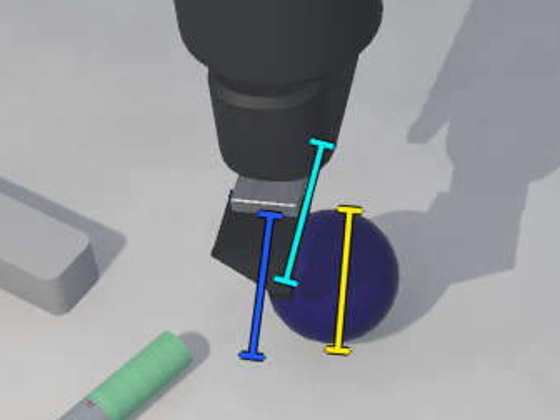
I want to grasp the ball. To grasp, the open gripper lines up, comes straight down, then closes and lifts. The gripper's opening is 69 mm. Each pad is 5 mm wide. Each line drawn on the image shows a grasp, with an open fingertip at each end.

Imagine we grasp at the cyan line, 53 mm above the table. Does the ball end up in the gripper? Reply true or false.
false
